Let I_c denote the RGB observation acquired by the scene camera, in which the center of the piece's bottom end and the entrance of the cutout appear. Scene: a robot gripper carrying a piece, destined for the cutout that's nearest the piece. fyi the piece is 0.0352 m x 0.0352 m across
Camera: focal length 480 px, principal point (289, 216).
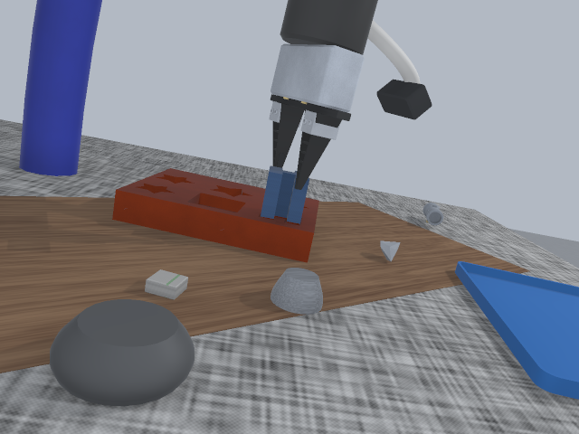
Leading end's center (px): (280, 215)
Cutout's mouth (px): (281, 216)
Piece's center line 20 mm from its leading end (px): (284, 193)
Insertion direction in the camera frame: [-0.20, 0.95, 0.24]
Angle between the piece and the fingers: 3°
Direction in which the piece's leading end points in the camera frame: [-0.19, 0.95, 0.24]
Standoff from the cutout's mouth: 2.5 mm
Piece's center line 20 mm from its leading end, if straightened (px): (284, 193)
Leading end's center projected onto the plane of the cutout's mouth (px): (279, 217)
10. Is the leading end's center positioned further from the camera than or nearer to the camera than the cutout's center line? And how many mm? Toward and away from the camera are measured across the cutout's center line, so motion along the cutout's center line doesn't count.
Can't tell exactly from this view: somewhere between 12.0 mm nearer and 4.0 mm further. I'd look again from closer, or from another side.
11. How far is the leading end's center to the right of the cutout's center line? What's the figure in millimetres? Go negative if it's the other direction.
-1.1
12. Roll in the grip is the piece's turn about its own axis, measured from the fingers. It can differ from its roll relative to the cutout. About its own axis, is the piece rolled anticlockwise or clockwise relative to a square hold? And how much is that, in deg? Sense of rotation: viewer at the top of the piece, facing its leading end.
26° clockwise
